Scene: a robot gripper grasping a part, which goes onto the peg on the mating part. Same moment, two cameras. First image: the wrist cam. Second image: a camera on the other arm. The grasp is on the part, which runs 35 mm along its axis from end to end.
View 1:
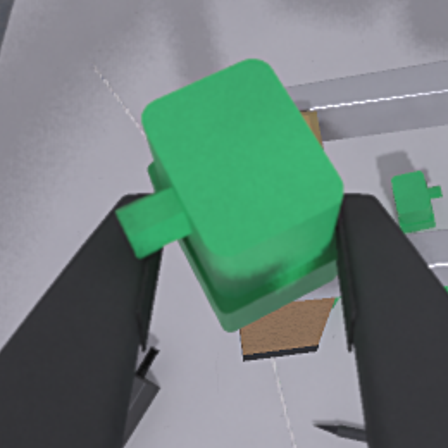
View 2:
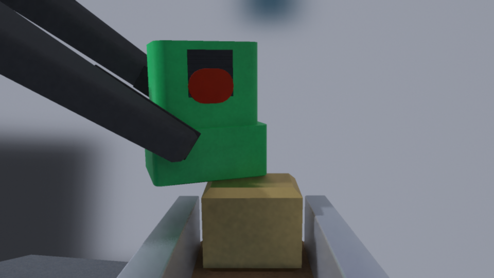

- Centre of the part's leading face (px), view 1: [245, 236]
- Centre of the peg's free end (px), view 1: [283, 165]
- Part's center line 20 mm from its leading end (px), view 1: [242, 193]
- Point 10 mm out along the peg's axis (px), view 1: [284, 141]
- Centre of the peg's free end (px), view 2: [251, 180]
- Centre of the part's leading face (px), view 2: [203, 170]
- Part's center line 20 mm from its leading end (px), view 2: [201, 100]
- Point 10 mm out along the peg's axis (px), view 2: [251, 142]
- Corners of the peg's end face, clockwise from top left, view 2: [215, 173], [288, 173], [293, 187], [210, 187]
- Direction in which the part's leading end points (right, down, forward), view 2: [0.01, 0.98, 0.18]
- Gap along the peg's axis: 0.1 mm
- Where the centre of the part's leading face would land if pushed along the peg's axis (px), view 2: [203, 171]
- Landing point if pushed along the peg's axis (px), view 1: [245, 236]

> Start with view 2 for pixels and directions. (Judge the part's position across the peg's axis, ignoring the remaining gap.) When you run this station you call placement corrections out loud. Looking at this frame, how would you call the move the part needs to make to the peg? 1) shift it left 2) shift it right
2

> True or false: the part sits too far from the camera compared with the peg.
True

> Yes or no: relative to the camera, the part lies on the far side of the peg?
Yes

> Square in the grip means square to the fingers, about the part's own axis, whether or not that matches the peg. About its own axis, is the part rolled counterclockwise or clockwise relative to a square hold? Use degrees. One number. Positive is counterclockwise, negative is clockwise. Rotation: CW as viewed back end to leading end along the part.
28

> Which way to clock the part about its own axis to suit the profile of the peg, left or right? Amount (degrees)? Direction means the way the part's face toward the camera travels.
20° left

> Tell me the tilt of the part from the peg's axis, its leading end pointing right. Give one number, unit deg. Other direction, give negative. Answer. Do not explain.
0
